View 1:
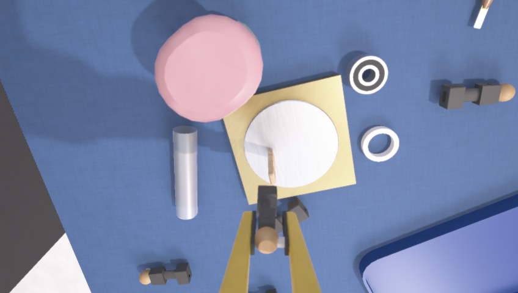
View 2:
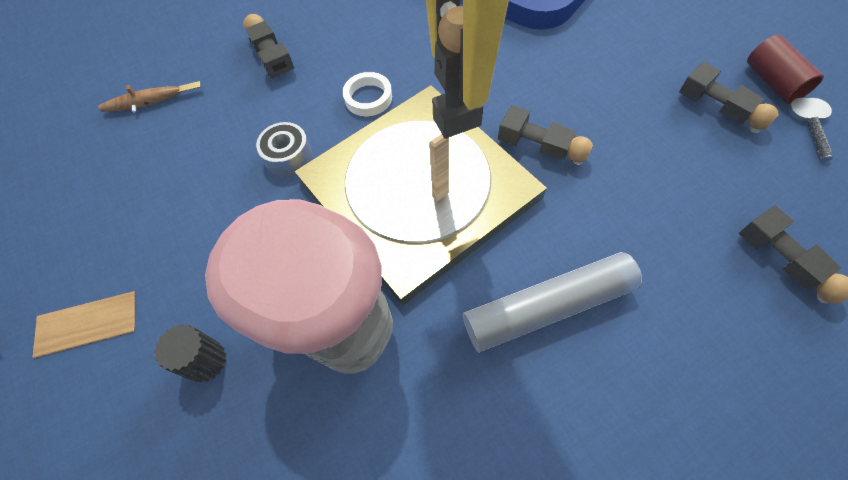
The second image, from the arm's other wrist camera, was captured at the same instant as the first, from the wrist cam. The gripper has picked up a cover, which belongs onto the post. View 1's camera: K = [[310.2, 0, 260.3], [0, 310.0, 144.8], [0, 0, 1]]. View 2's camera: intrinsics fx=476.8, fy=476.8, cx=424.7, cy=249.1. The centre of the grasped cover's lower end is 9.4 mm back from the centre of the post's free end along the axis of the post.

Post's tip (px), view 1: [272, 179]
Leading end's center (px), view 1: [267, 196]
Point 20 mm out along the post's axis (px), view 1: [272, 196]
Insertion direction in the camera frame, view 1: [0.02, -0.38, 0.92]
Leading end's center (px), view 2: [457, 121]
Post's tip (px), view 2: [438, 138]
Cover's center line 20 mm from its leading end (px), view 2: [458, 81]
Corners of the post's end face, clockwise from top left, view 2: [431, 140], [443, 133], [446, 136], [434, 143]
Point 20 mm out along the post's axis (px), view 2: [437, 101]
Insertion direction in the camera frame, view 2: [0.05, 0.44, 0.90]
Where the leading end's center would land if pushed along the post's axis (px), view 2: [456, 138]
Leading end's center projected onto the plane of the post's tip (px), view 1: [267, 188]
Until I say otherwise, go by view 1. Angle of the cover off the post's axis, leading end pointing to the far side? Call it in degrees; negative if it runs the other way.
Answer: 0
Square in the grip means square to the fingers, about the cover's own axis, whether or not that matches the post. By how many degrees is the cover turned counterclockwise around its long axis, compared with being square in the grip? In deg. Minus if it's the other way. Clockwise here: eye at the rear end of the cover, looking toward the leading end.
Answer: -2
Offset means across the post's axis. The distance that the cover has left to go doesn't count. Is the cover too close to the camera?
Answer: No.
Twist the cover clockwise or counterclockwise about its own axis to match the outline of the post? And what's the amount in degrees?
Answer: 16 deg counterclockwise
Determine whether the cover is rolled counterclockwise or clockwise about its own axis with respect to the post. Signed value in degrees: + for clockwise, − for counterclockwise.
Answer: 16
